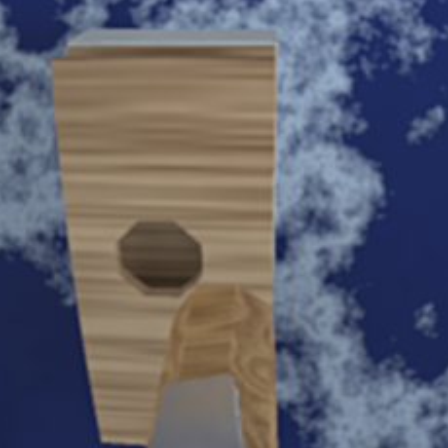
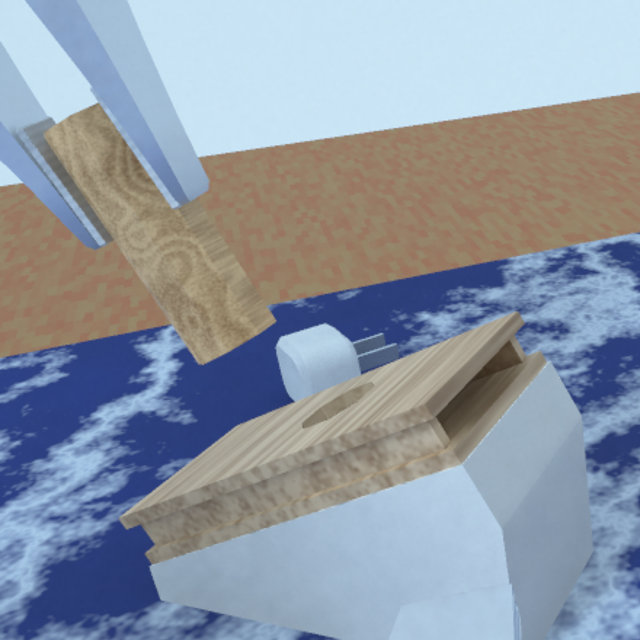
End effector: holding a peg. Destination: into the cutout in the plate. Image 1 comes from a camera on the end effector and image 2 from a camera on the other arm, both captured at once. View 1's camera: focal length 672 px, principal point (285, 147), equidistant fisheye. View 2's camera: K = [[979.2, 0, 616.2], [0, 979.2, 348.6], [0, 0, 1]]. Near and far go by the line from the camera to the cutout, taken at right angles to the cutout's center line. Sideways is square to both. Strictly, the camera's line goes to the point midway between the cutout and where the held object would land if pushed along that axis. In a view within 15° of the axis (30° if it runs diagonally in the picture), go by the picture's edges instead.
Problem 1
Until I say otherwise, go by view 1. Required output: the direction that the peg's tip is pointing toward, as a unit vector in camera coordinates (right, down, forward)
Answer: [-0.03, -0.35, 0.94]

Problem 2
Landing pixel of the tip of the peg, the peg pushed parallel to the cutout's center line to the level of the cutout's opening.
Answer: (230, 259)

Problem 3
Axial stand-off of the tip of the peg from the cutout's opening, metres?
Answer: 0.0285 m

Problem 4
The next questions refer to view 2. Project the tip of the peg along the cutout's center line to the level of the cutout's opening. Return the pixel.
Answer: (300, 437)

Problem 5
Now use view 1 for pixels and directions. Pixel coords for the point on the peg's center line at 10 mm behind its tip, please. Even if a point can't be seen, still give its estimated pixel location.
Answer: (221, 355)

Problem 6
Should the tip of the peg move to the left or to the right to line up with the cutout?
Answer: Left

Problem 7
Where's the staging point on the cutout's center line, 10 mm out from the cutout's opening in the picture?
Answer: (153, 281)

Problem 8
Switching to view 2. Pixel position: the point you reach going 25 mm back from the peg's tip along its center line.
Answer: (178, 254)

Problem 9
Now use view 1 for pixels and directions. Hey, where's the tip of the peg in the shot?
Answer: (224, 326)

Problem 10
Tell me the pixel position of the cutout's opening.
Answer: (159, 259)

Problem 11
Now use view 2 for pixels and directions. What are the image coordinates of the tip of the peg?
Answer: (237, 342)

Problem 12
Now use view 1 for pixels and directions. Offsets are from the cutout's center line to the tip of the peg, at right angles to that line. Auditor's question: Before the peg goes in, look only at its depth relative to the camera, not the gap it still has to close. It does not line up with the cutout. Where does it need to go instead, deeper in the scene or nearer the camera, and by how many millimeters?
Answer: Deeper in the scene, 4.2 mm

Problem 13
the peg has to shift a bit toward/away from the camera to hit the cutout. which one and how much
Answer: away, 4.2 mm

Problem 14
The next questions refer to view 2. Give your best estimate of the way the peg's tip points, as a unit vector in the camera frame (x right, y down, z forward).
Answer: [0.46, 0.85, 0.27]

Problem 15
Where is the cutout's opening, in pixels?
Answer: (338, 404)

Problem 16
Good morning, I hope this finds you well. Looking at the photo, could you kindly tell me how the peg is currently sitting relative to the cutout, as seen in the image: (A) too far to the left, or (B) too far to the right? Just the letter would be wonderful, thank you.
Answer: A
